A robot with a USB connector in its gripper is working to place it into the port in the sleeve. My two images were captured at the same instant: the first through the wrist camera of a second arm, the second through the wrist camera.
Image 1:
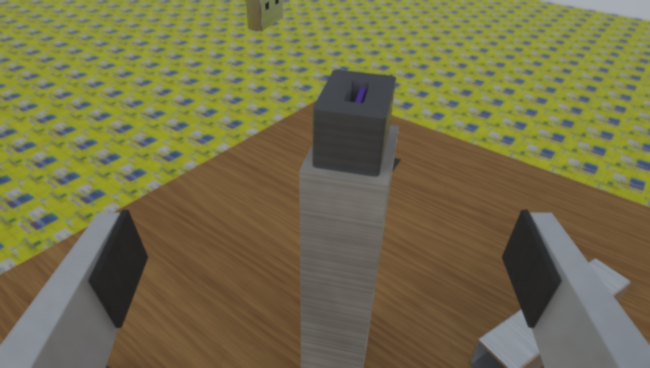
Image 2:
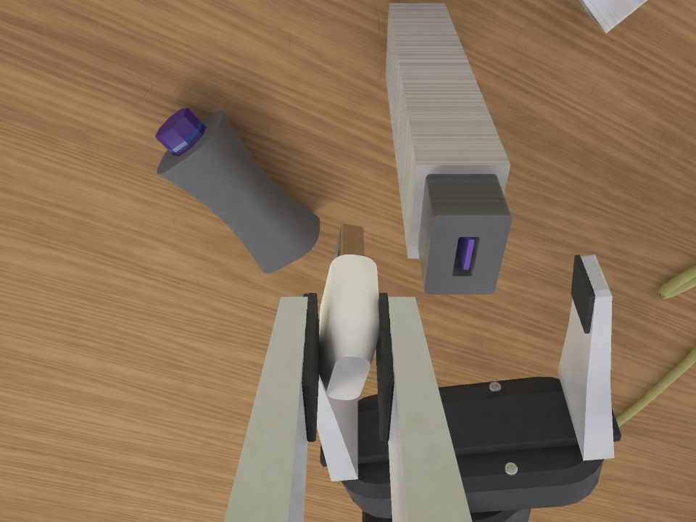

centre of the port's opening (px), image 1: [357, 91]
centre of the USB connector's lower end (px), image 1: [266, 23]
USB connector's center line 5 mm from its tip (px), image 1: [264, 4]
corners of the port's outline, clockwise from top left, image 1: [352, 80], [370, 82], [363, 103], [343, 100]
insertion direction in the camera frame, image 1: [-0.03, 0.80, 0.60]
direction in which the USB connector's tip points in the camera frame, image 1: [-0.02, 0.77, 0.63]
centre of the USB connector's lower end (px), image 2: [347, 245]
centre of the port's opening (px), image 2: [465, 257]
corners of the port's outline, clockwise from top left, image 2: [458, 237], [480, 237], [472, 276], [451, 276]
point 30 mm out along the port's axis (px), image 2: [489, 357]
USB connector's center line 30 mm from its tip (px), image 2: [347, 364]
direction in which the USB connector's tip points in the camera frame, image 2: [-0.01, -0.69, 0.72]
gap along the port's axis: 10.8 mm
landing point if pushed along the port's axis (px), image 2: [347, 214]
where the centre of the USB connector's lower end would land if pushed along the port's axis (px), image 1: [267, 61]
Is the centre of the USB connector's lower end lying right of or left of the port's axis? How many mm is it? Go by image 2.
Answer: left, 25.7 mm
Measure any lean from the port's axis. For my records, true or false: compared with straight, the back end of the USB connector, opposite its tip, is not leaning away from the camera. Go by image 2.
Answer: False
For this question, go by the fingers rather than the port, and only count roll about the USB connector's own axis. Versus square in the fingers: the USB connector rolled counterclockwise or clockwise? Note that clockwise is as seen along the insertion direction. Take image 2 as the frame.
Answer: clockwise
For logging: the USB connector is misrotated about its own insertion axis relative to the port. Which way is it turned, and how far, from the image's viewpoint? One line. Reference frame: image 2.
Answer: clockwise 11.0 degrees
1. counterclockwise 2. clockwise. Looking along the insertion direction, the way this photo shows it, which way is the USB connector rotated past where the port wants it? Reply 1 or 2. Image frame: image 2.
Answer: 2
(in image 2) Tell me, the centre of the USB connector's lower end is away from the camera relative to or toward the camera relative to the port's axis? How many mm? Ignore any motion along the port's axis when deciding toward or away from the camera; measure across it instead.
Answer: toward, 17.2 mm
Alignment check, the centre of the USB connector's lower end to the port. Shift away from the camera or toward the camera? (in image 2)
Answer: away
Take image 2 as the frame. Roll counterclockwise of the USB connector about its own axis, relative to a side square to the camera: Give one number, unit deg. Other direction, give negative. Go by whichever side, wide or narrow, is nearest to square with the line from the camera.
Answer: -11.3
